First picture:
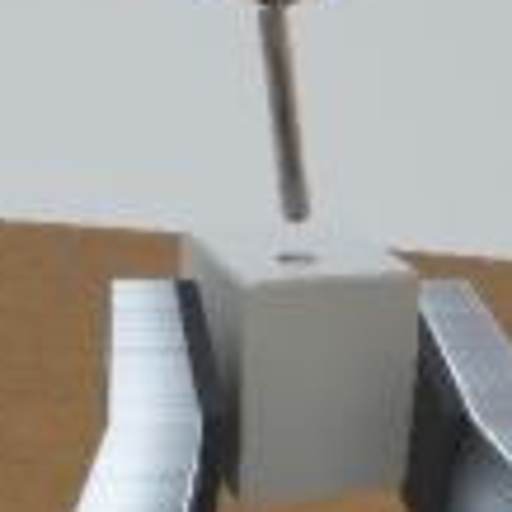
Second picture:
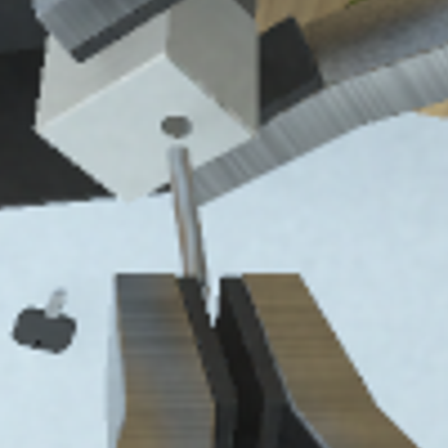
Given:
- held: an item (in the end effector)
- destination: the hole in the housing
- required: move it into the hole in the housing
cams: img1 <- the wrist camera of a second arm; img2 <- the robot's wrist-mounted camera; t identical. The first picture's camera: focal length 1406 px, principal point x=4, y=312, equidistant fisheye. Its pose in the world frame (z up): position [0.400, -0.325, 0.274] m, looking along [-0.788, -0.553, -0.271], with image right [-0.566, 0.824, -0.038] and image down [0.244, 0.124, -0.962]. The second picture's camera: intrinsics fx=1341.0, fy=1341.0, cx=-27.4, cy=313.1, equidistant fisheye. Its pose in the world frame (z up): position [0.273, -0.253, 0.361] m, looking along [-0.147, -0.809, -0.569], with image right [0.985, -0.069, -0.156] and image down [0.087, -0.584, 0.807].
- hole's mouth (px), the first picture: x=297, y=258
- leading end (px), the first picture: x=296, y=218
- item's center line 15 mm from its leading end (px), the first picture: x=280, y=73
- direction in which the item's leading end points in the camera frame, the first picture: [0.17, 0.91, 0.38]
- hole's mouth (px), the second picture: x=176, y=126
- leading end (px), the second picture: x=177, y=150
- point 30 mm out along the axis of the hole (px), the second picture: x=166, y=311
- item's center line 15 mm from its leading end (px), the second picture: x=191, y=245
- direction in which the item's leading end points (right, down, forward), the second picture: [-0.02, -0.83, 0.55]
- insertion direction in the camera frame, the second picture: [0.14, -0.80, 0.58]
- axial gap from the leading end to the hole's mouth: 4.2 mm
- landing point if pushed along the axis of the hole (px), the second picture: x=178, y=127
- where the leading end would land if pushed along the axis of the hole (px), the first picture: x=295, y=259

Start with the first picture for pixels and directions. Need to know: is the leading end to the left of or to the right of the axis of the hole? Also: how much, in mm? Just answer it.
left, 0.2 mm

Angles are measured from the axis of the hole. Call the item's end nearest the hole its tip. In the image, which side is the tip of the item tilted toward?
Right

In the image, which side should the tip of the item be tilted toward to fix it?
Left

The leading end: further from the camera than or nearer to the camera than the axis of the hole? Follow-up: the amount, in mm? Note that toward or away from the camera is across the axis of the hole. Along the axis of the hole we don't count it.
nearer, 0.2 mm

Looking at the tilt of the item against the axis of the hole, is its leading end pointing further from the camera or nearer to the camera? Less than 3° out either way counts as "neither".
further

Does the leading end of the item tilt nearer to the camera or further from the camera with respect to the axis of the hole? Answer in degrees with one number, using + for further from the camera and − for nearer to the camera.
7
